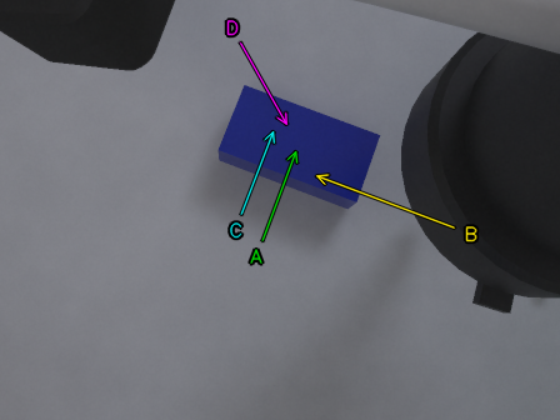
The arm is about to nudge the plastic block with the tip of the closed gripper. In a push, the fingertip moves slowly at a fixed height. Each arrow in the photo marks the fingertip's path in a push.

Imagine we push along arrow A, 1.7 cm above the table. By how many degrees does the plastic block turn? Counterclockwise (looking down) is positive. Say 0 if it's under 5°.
0
